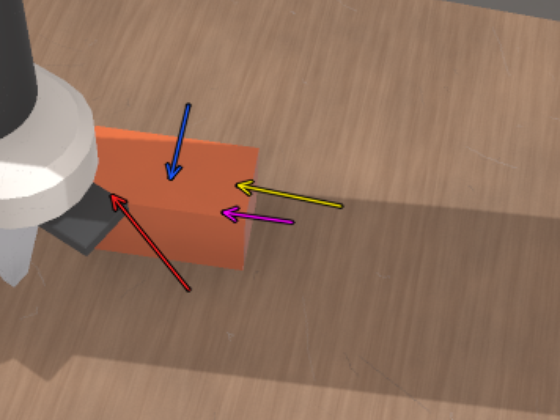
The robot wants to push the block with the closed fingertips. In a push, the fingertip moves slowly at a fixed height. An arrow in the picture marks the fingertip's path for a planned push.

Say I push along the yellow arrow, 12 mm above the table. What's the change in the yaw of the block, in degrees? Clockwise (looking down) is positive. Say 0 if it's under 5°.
-11
